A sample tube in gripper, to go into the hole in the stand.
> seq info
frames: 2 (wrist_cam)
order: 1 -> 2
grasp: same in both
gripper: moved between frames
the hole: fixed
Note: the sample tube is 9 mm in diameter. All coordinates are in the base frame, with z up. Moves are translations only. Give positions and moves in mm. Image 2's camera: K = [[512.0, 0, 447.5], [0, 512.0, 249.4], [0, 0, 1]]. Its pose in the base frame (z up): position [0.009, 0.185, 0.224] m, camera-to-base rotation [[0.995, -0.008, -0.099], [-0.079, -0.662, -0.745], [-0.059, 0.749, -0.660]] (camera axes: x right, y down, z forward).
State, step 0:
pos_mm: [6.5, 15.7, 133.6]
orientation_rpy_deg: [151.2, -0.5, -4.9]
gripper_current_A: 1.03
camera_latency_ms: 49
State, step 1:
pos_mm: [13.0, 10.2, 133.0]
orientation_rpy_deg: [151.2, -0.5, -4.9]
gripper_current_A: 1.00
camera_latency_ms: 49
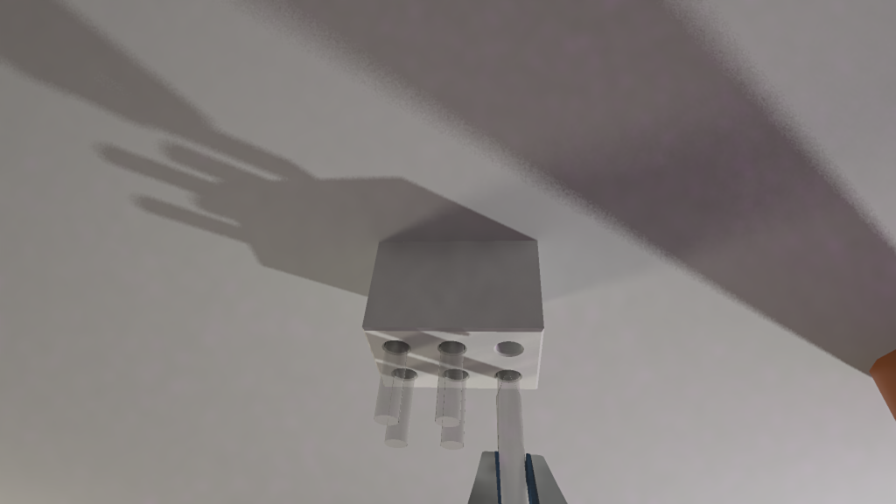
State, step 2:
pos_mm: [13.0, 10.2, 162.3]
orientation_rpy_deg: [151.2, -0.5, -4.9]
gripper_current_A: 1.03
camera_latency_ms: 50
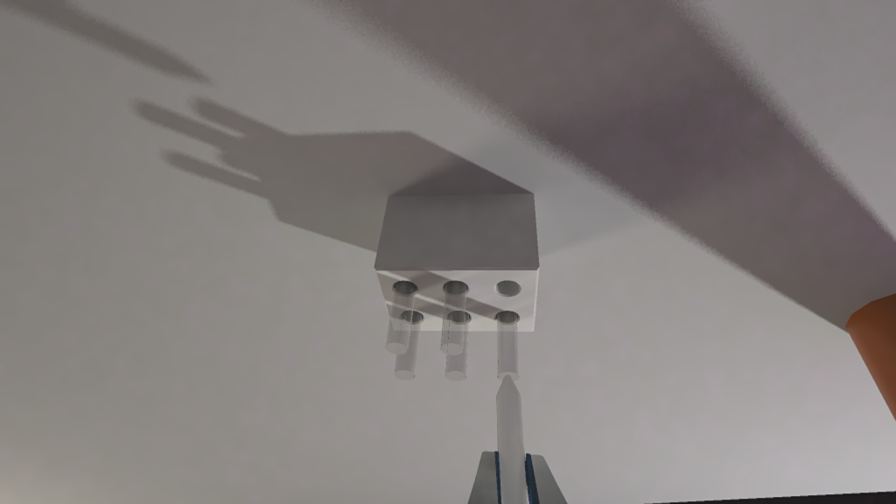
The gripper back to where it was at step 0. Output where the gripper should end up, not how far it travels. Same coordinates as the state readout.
[6.5, 15.7, 133.6]
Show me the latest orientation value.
[151.2, -0.5, -4.9]
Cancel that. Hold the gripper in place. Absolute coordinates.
[13.0, 10.2, 162.3]
